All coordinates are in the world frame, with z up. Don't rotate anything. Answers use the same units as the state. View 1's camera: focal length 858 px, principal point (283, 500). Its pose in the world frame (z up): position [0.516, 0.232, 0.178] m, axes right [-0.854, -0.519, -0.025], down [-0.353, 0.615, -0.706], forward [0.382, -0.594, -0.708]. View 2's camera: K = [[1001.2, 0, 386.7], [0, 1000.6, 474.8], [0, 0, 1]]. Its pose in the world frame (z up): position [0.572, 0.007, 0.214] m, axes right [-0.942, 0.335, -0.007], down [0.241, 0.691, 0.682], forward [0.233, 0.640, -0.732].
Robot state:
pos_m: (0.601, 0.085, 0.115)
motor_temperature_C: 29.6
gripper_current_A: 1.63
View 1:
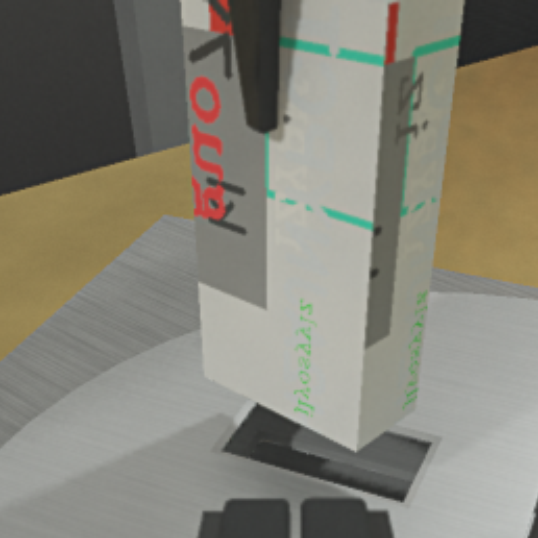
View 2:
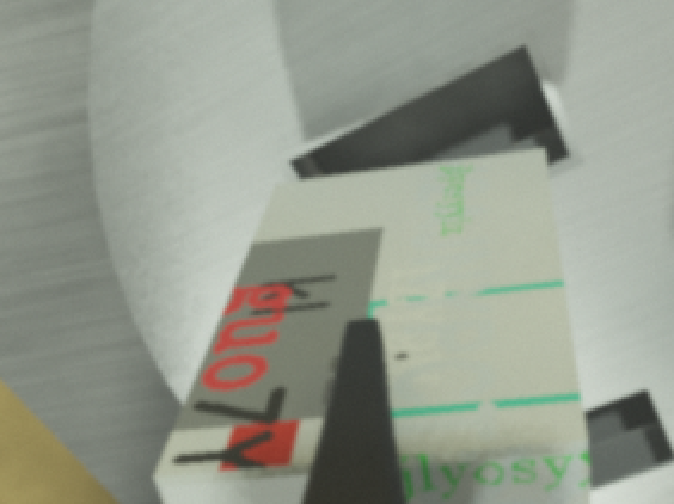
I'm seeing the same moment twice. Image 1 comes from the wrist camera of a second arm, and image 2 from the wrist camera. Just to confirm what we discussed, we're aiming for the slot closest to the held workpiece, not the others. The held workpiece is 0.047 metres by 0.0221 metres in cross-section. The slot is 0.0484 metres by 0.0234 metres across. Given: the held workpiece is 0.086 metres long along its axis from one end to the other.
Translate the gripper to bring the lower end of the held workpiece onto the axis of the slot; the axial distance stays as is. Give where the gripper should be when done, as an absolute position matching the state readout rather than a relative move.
(0.597, 0.082, 0.115)
